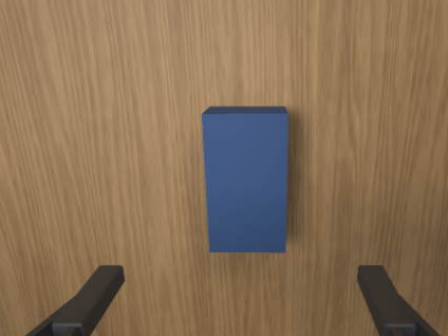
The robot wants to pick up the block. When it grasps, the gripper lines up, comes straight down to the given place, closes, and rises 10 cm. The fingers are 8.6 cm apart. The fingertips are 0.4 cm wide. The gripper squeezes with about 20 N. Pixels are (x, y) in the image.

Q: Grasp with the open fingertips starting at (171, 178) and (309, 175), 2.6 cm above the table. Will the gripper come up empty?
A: No
